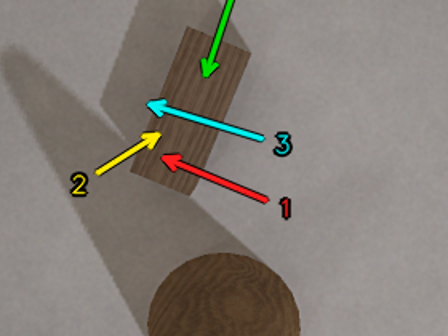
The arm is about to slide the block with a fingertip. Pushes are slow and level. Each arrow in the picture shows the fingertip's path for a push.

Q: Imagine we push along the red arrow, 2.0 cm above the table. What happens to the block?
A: It slides, and turns clockwise by about 30° (seen from above).
